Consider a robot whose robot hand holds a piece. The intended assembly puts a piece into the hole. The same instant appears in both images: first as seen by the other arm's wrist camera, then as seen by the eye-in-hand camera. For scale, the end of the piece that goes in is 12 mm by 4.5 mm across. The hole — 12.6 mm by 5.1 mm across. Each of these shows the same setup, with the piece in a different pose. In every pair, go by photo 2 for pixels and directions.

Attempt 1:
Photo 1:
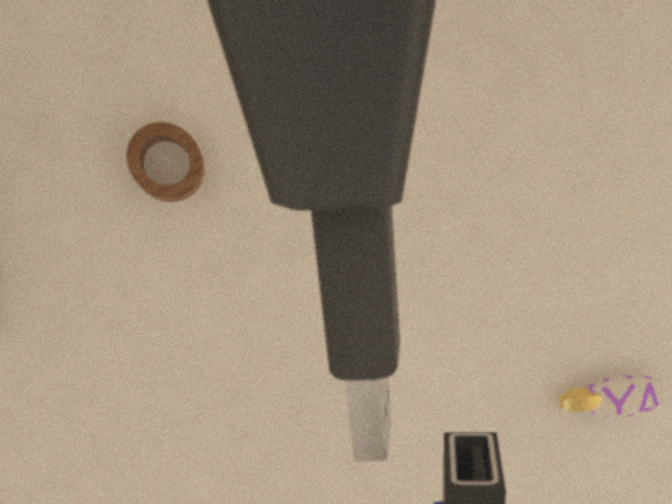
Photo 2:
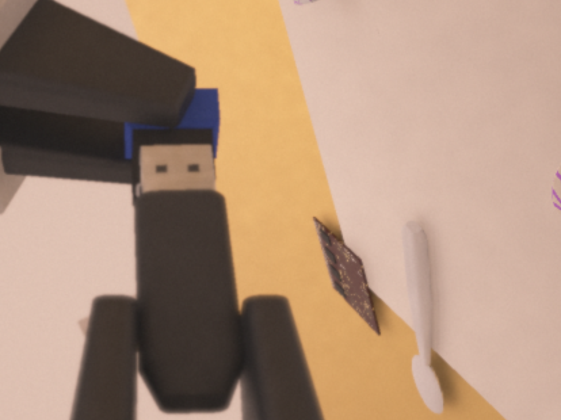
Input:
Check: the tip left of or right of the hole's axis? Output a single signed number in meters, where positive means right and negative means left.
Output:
+0.0006
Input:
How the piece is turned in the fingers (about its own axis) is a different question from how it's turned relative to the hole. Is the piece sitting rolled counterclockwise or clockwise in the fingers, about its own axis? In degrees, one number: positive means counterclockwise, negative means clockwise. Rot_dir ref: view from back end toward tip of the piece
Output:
0

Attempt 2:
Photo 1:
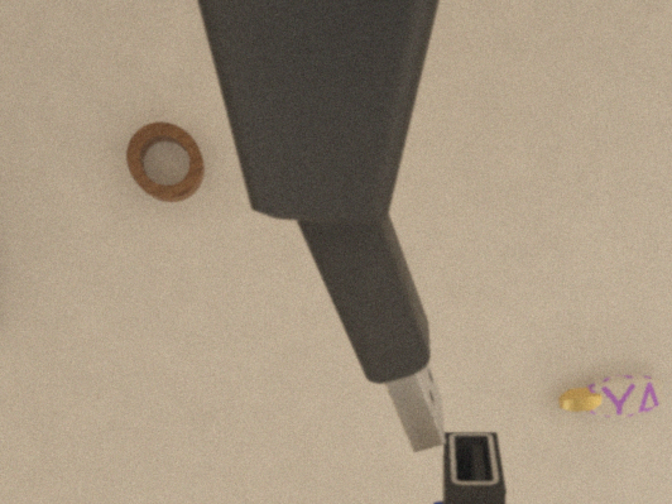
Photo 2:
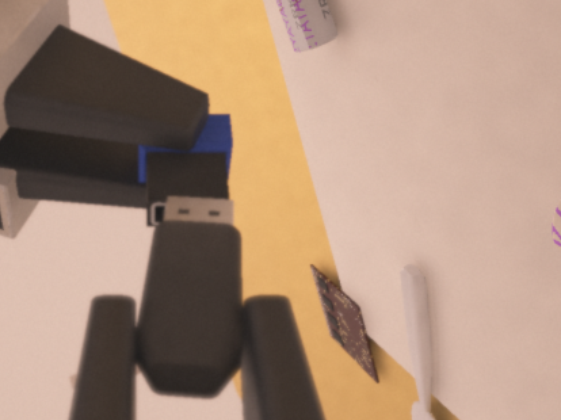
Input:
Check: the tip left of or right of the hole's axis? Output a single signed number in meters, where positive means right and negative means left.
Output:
+0.0024
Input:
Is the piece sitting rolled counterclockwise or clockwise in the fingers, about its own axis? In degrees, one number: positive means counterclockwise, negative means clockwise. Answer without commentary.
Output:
-1

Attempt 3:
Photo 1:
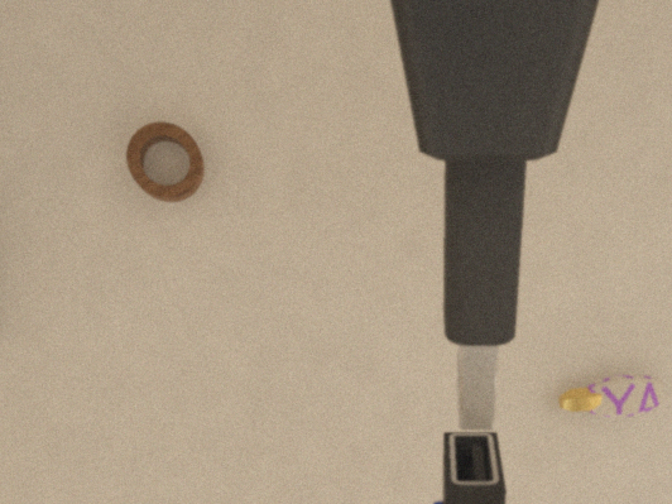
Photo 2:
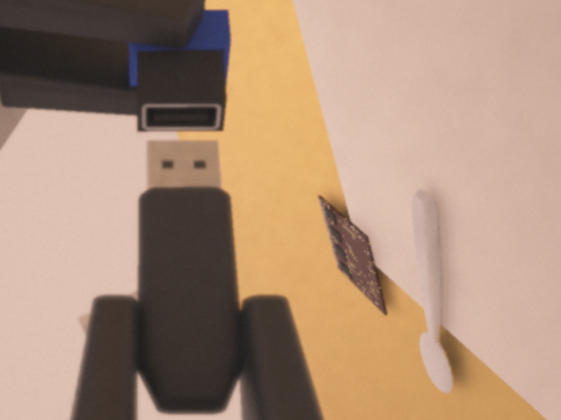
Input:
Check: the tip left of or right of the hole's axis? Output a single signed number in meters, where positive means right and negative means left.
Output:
0.0000
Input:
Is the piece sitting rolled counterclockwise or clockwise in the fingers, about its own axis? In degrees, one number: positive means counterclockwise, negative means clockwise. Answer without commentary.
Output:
0

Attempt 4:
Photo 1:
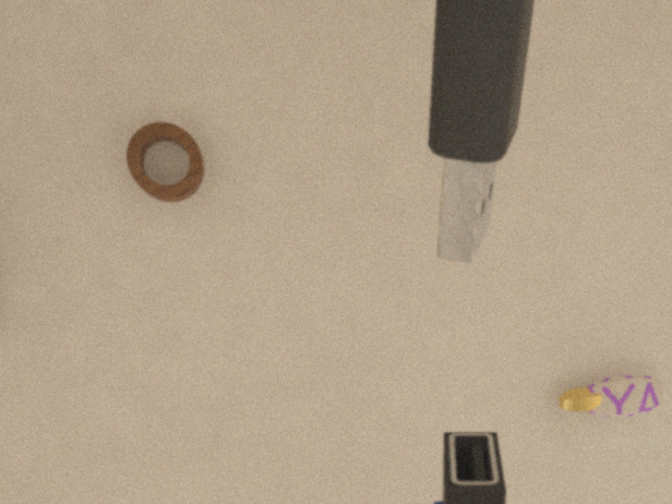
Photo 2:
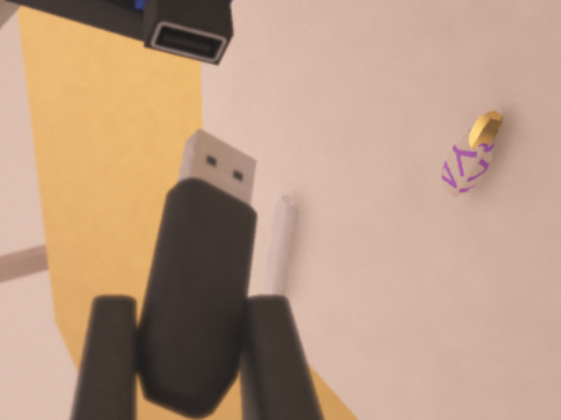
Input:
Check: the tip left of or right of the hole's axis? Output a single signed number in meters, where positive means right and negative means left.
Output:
+0.0046
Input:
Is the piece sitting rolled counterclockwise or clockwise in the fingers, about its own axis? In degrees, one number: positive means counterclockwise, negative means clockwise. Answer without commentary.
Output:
-30

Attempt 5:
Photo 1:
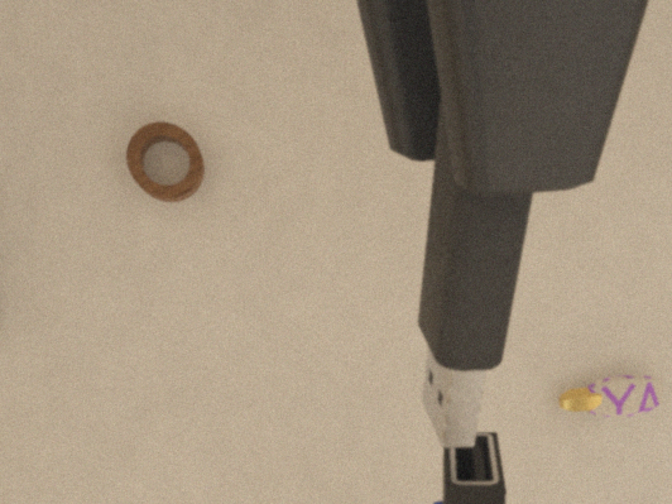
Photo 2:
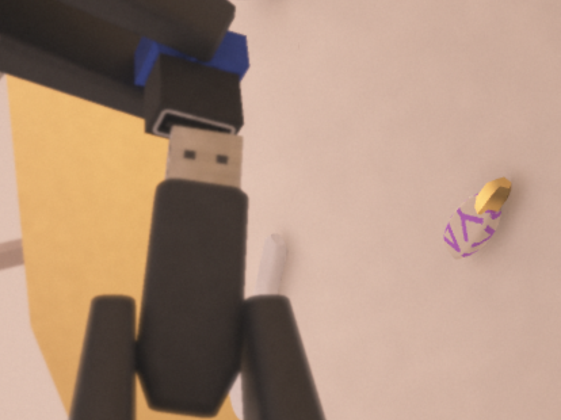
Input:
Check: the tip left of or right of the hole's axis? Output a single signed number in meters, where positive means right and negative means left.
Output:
+0.0019
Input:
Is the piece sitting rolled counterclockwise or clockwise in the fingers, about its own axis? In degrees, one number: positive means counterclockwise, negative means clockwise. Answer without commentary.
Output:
-6

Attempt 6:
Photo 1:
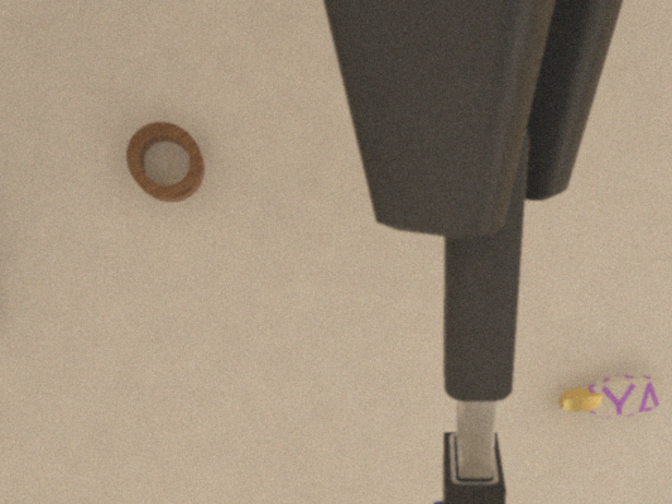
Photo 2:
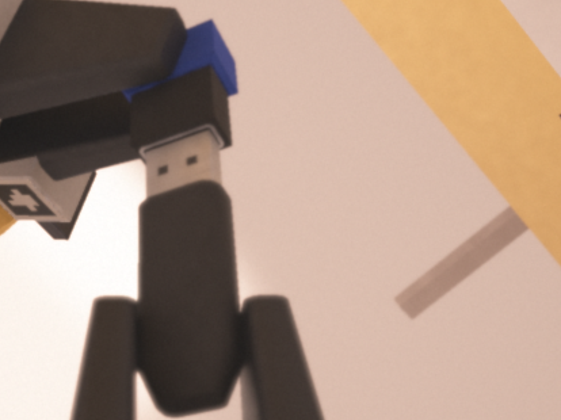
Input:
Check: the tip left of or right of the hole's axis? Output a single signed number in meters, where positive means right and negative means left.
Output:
+0.0001
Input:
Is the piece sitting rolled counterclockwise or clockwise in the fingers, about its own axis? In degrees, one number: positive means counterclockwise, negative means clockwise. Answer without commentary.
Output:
+27
